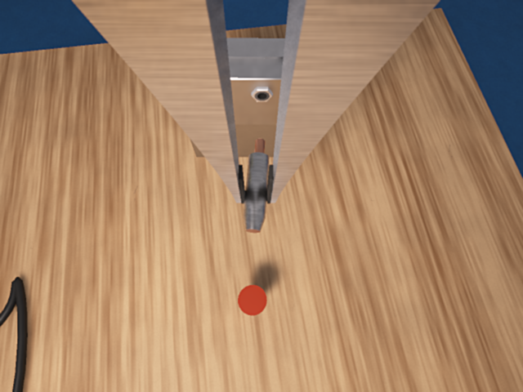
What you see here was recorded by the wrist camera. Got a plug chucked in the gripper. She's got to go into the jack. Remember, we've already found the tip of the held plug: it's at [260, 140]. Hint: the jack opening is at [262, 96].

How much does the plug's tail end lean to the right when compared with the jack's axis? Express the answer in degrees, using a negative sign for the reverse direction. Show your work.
Tip at [260, 140]
50 mm back along its center line: [253, 226]
If it were straight, that would be at [260, 226]
The difference has a component of 7.5 px to the left
At about 1.98 px/mm, that's 7.5 / 1.98 = 3.8 mm
Its tail end leans asin(3.8 / 50) = 4° that way, so its tip points to the right
So: -4
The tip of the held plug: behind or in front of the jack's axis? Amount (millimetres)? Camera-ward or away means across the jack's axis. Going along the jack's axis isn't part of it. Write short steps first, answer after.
Tip at [260, 140], jack at [262, 96]
Gap along the axis ≈ 30.4 mm
Pushed straight in, it lands at [260, 95]
Its miss has a component of 1.0 px toward the viewer
Scale that way ≈ 1.08 px/mm
Offset = 1.0 / 1.08 = 0.9 mm
So: in front, 0.9 mm
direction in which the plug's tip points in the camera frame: [0.08, -0.93, 0.35]
